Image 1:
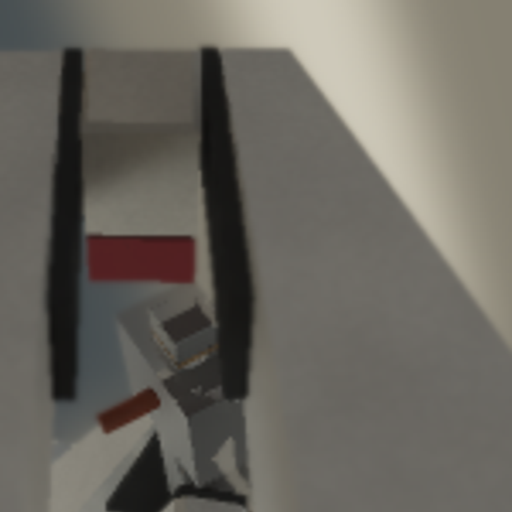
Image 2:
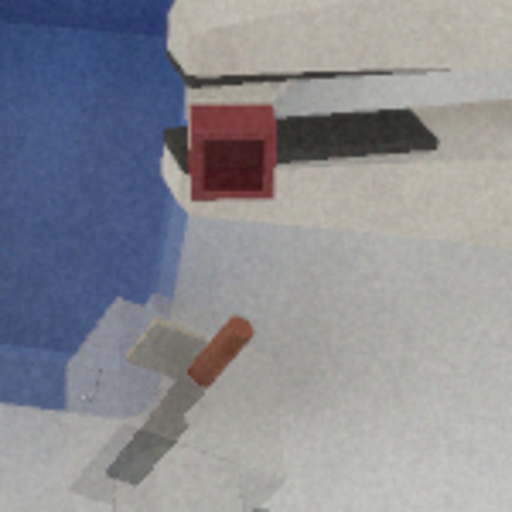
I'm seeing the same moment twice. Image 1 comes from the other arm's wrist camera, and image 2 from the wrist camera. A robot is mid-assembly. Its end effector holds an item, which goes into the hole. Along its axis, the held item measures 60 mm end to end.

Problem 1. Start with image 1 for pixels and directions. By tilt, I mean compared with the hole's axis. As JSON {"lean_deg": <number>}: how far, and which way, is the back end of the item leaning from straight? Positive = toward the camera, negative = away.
{"lean_deg": 2}
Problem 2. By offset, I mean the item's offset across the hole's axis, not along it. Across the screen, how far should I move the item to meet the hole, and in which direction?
5.0 mm to the left
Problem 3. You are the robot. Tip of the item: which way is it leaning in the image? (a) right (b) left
b
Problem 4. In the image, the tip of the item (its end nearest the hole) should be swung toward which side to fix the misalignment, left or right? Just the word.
right
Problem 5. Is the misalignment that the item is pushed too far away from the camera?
Yes
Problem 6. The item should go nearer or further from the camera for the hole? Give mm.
Nearer, 9.5 mm.
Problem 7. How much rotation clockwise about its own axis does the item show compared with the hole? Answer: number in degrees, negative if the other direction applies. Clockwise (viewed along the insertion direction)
31
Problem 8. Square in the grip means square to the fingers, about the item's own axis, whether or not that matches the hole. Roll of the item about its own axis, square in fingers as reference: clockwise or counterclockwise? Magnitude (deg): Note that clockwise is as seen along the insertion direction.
31° clockwise
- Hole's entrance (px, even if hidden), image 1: (143,242)
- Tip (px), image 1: (185,314)
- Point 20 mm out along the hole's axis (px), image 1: (144,345)
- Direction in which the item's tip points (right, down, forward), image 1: [-0.14, -0.72, -0.68]
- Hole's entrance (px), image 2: (233,166)
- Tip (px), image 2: (164,320)
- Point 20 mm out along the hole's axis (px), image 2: (243,252)
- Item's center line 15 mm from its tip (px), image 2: (171,415)
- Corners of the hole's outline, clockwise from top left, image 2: (203,141), (265,140), (263,192), (203,192)
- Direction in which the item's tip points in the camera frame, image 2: [-0.04, -0.81, 0.58]
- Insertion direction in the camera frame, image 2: [0.00, -0.74, 0.67]
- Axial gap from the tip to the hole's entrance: 27.1 mm
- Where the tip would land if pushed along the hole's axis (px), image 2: (162,198)
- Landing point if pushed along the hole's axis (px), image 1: (189,176)
